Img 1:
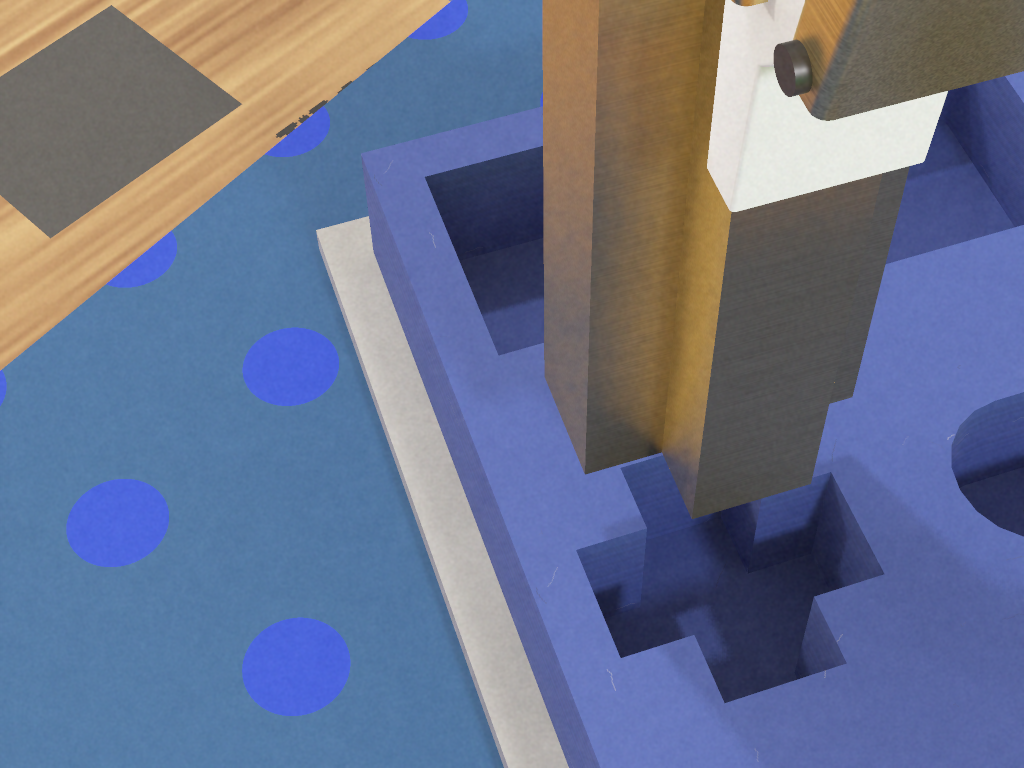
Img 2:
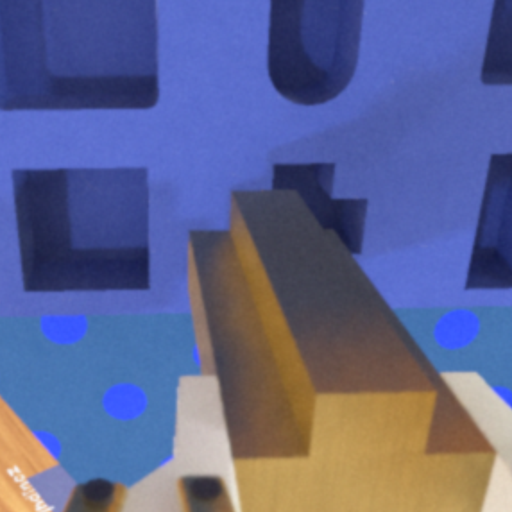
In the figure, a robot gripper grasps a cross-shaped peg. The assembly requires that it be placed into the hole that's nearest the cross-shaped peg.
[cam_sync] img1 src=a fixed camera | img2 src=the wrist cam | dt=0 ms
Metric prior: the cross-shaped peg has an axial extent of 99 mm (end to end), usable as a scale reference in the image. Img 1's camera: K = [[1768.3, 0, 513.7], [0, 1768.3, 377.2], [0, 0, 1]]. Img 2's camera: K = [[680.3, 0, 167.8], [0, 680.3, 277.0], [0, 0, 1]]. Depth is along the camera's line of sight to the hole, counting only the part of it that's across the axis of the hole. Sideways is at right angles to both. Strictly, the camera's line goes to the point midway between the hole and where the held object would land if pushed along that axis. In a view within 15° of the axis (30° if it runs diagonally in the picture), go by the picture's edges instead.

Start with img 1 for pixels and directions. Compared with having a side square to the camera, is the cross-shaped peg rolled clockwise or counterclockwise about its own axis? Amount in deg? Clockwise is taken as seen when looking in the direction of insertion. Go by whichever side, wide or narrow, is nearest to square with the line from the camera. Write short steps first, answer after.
Across its tip, its midline runs from [564, 424] to [827, 349]
Square to the camera, that would run from [557, 370] to [839, 403]
So it's rolled about 27° counterclockwise
Answer: Counterclockwise, 27°
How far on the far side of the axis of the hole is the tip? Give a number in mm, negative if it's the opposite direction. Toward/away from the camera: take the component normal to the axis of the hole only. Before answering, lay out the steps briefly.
Img 1: tip at [697, 386], hole at [729, 562]
Img 2: tip at [259, 258], hole at [299, 228]
Let g be the gap along the axis, d the offset away from img 1's camera, and s the offset to the right in img 1
s ≈ -8.4 mm
In img 1 it looks 24.6 mm out along the axis: 0.5 g + 0.87 d + 0.03 s = 24.6
In img 2 it looks 1.7 mm out along the axis: 0.41 g - 0.8 d - 0.43 s = 1.7
Solving: g = 24.1 mm, d = 14.7 mm
Answer: 14.7
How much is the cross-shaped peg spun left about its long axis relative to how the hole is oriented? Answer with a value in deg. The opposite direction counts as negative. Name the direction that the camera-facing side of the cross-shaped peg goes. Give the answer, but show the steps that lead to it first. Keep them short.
Across its tip, its midline runs from [564, 424] to [827, 349]
Matched to the hole, that would run from [564, 425] to [826, 348]
So it's rolled about 1° left
Answer: 1
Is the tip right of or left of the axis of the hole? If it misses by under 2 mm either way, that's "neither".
Left
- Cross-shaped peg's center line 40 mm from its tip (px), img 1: [718, 210]
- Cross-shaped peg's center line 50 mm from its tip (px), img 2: [295, 346]
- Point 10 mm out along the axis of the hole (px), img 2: [306, 239]
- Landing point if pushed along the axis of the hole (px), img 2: [247, 229]
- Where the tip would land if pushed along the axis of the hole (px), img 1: [687, 473]
